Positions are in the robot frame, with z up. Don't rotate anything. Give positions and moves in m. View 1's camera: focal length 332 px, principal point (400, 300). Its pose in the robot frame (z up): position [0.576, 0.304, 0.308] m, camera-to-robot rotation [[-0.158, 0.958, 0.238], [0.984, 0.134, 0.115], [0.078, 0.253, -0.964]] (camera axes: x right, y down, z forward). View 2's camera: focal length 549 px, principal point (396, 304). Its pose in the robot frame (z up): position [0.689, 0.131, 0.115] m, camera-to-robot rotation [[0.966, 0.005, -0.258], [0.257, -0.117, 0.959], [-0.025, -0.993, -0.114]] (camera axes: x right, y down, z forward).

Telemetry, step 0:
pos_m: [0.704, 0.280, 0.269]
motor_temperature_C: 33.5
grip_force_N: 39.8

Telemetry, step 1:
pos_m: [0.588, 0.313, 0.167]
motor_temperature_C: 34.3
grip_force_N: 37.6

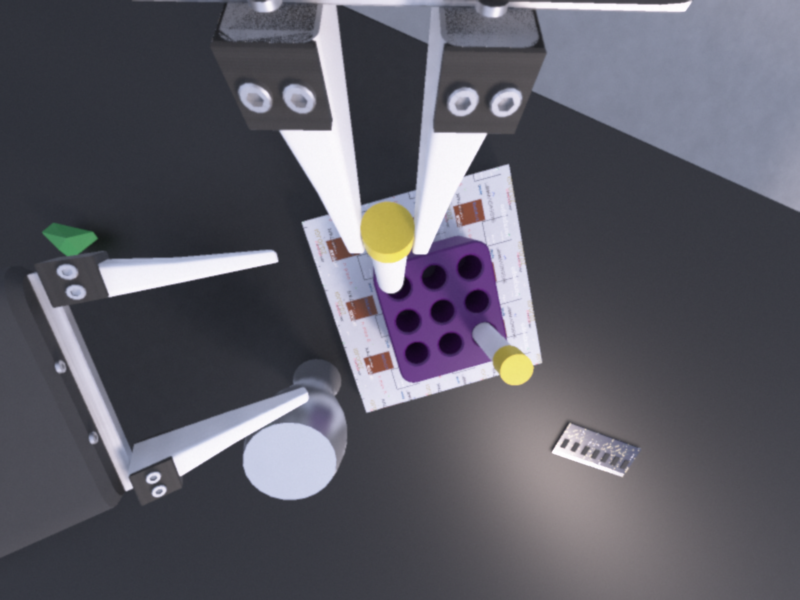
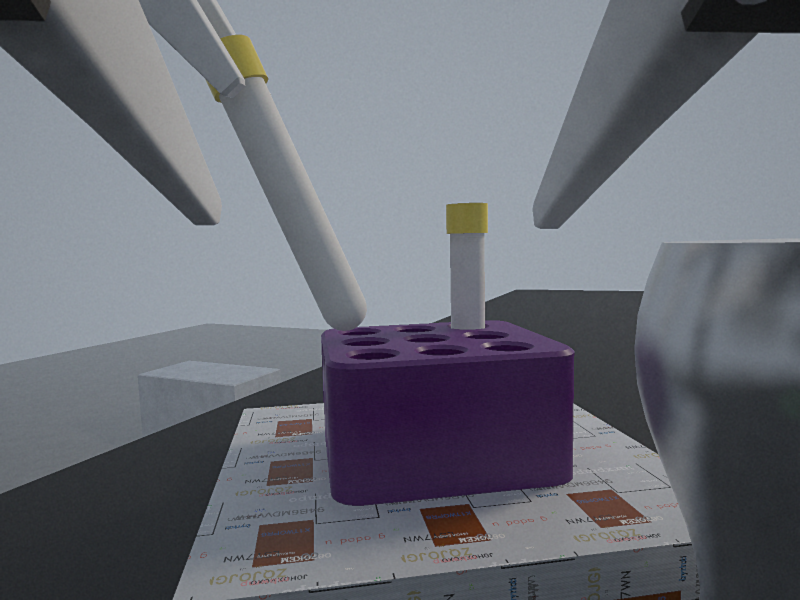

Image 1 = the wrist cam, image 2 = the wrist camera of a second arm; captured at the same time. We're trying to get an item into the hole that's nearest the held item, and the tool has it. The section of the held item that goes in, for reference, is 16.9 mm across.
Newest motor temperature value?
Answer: 34.3 C
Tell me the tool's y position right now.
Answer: 0.313
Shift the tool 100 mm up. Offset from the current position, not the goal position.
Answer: [0.000, 0.000, 0.100]
